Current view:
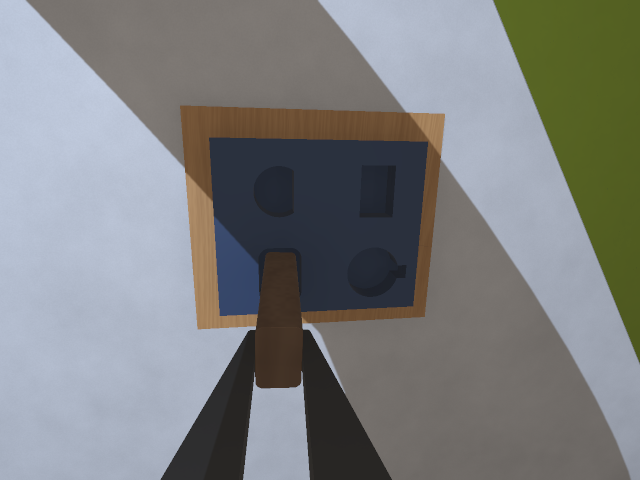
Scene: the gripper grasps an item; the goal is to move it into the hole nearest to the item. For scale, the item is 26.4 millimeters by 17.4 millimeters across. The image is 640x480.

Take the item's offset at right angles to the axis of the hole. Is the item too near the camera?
Yes

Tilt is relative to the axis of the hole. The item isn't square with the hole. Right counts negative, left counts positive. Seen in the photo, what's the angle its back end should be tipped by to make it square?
-3°

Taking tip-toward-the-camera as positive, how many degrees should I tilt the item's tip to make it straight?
-3 degrees
